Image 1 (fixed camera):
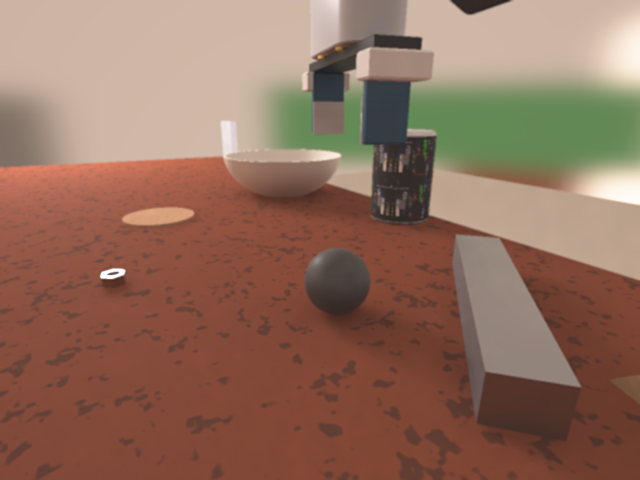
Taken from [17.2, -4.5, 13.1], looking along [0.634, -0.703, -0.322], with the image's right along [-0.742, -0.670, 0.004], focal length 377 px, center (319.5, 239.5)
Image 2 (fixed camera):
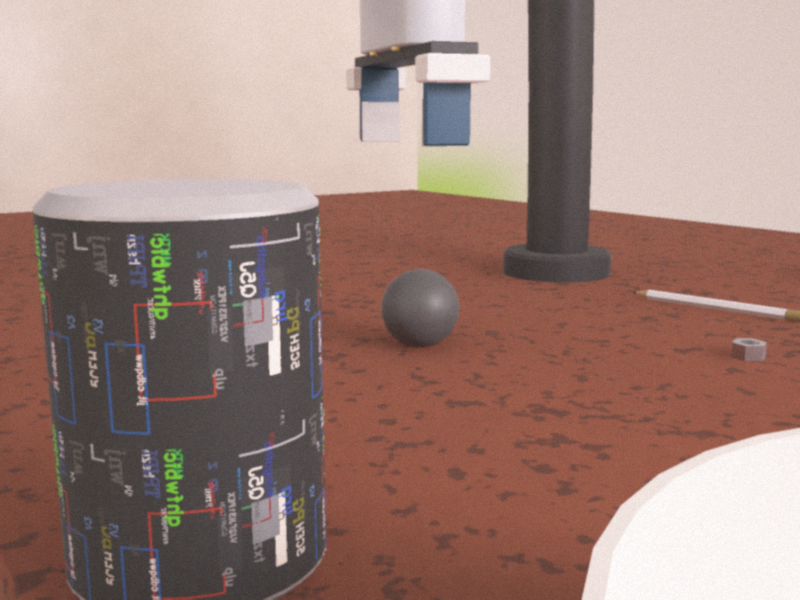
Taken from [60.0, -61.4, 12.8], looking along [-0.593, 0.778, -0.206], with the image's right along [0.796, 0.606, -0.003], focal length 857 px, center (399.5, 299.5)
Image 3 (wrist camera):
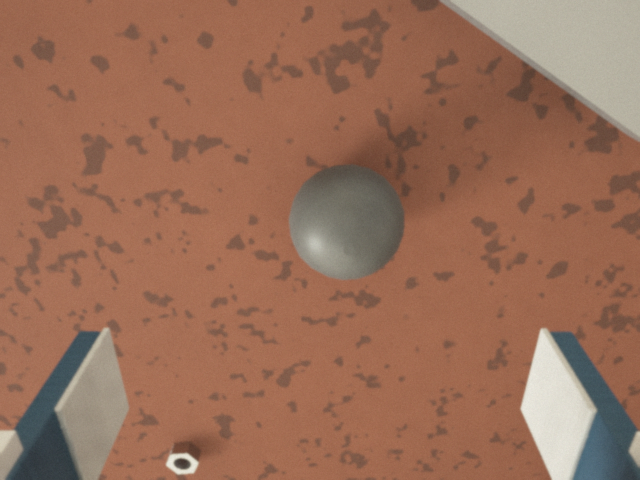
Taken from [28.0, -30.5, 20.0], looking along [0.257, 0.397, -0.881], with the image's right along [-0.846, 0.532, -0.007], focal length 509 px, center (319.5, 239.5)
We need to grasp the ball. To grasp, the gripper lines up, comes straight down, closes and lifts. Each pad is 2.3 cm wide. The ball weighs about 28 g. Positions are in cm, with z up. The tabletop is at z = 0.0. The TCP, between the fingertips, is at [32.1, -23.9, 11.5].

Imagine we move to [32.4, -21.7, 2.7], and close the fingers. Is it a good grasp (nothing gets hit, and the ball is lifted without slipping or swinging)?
Yes.

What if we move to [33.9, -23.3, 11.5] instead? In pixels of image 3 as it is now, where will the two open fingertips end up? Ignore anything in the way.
[82, 416] and [467, 417]

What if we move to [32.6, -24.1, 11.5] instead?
[94, 371] and [503, 372]

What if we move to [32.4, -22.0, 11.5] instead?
[163, 424] and [545, 425]
